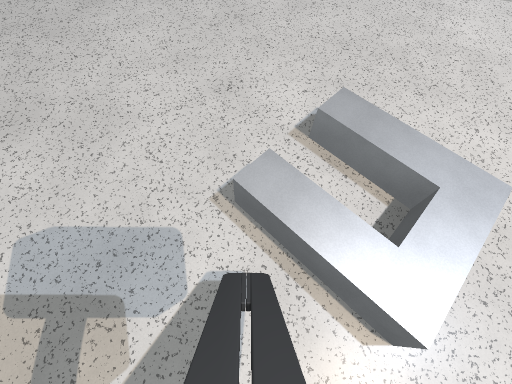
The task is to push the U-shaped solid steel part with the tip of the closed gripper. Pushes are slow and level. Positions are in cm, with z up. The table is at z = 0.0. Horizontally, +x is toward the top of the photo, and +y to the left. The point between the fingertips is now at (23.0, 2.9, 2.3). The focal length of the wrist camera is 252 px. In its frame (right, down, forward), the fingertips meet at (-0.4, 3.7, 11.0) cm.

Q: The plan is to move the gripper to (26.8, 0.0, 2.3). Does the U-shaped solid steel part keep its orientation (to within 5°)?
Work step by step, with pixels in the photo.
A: The push goes from (246, 276) to (304, 199).
In the photo, it goes mostly up.
The center of mass is at (374, 202). Projected to the push's height, it's at (382, 195).
The push's line passes left of the center of mass.
Pushing up, left of the center of mass, turns it clockwise.
Answer: No.

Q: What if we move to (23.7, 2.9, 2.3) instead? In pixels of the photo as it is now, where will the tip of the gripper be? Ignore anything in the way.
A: (246, 260)
